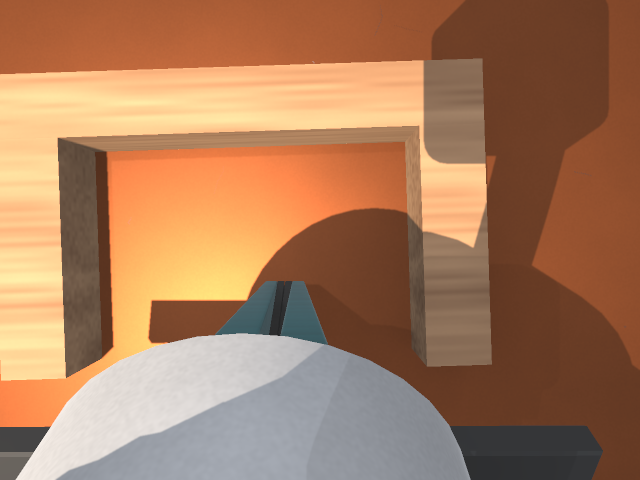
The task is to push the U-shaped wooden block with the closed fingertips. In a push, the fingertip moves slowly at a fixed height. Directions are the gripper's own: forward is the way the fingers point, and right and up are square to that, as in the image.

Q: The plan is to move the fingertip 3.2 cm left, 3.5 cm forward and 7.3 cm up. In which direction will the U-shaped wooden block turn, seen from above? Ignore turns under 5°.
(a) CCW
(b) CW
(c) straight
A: c
